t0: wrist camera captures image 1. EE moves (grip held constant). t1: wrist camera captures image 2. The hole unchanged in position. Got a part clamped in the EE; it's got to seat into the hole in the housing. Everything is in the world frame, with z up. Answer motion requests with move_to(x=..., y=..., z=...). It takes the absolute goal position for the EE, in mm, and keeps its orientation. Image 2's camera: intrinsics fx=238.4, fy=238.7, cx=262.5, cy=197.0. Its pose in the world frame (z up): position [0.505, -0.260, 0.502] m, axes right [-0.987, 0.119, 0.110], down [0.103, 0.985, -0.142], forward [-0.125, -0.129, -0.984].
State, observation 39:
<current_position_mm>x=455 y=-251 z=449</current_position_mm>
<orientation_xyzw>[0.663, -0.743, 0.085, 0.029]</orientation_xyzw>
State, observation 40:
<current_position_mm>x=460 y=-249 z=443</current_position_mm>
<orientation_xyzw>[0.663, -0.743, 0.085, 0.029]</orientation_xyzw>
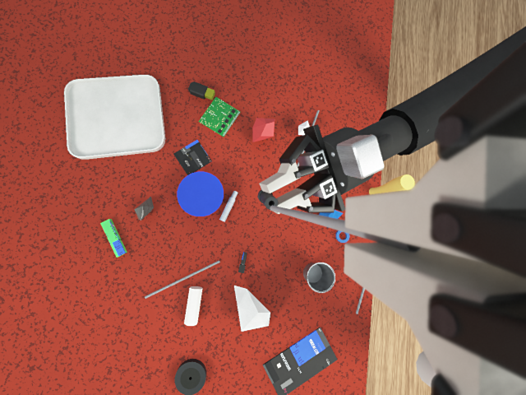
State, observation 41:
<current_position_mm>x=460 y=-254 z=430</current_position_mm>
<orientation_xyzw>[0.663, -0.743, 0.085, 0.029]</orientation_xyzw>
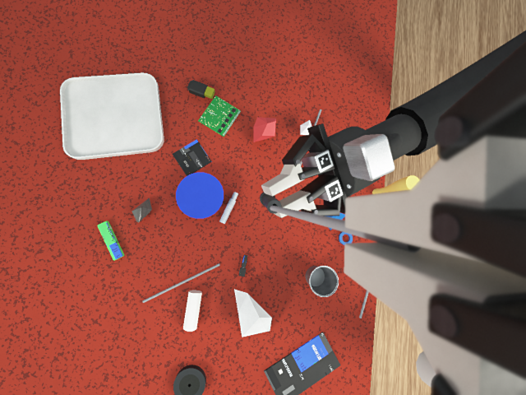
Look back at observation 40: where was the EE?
x=460 y=-249 z=443
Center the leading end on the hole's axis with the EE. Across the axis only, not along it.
move_to(x=457, y=-253, z=430)
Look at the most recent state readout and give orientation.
[0.663, -0.743, 0.085, 0.029]
